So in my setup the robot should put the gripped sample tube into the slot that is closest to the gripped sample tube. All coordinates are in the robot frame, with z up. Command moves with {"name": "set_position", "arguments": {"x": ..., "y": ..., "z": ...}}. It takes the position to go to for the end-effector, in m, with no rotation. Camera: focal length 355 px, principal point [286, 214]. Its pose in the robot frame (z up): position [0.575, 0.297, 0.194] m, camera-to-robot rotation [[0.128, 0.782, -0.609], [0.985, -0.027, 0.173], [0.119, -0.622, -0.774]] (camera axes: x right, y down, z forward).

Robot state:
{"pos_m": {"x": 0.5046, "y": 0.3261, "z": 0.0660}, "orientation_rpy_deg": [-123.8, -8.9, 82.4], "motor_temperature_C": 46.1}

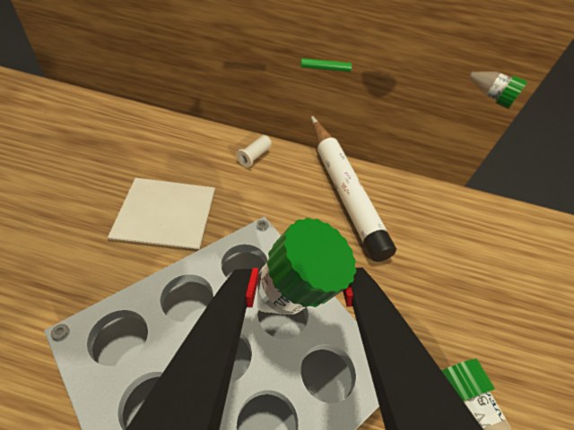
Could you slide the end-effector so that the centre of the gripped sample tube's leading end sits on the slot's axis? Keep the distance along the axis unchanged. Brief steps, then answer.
Now at {"x": 0.5046, "y": 0.3261, "z": 0.0660}
Move by {"x": 0.0007, "y": 0.0105, "z": 0.0000}
x: 0.5046 + 0.0007 = 0.5053
y: 0.3261 + 0.0105 = 0.3366
z: 0.0660 + 0.0000 = 0.0660
Answer: {"name": "set_position", "arguments": {"x": 0.5053, "y": 0.3366, "z": 0.0660}}
